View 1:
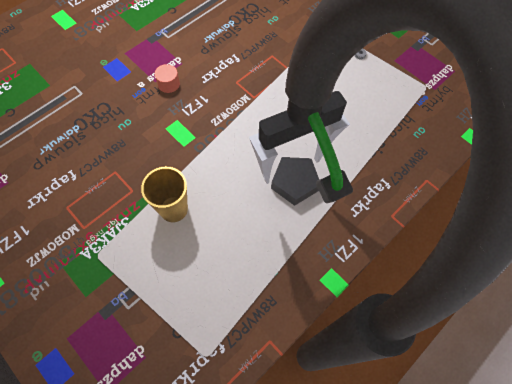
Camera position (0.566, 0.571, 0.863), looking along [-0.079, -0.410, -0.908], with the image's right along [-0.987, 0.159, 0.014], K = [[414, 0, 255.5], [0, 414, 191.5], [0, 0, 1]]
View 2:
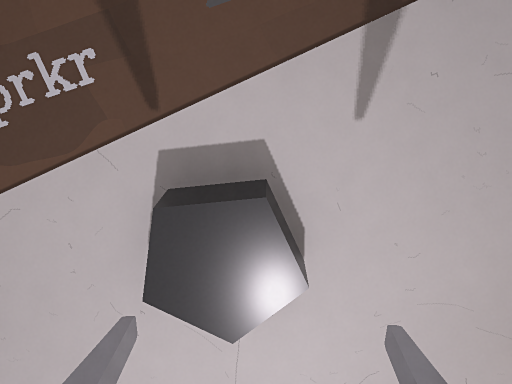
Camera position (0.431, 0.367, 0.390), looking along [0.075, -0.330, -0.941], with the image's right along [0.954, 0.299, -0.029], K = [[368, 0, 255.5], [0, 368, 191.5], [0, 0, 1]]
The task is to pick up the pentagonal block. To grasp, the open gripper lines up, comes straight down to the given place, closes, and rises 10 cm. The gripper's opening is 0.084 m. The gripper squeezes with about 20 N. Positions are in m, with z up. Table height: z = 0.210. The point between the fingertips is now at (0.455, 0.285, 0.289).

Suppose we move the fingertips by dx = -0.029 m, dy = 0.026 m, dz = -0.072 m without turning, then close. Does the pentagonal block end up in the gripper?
No.

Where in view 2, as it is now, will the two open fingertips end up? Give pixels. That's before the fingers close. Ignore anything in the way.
(137, 171) and (307, 175)

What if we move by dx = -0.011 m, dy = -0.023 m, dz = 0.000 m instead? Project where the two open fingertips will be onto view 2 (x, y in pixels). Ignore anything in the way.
(92, 368) and (328, 377)

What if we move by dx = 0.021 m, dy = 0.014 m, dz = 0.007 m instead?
(203, 324) and (476, 333)
